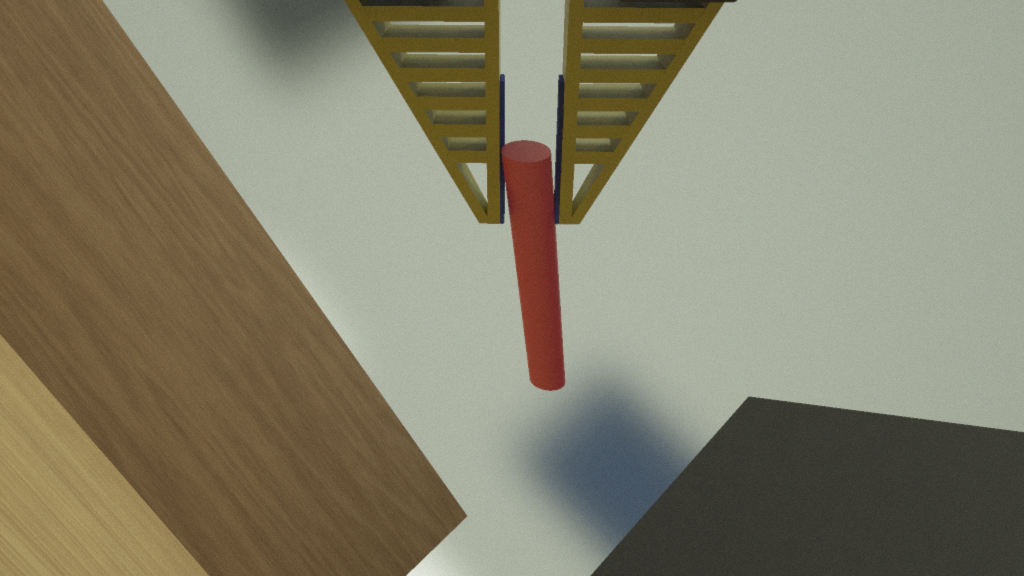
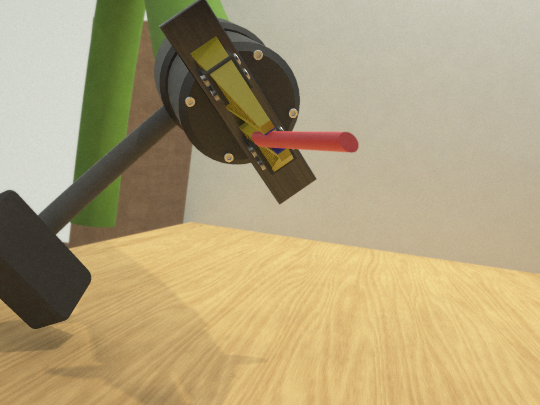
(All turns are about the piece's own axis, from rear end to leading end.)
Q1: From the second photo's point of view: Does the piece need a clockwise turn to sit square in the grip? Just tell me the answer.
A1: yes

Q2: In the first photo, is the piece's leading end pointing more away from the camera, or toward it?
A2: away

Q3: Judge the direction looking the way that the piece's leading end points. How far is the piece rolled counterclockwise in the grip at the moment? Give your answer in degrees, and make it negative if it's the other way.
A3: -18.2

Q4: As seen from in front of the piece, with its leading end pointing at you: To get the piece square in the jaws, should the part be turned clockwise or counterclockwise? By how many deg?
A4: clockwise, 18.2°

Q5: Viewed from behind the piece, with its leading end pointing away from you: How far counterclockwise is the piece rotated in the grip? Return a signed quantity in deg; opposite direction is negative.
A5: -18.2
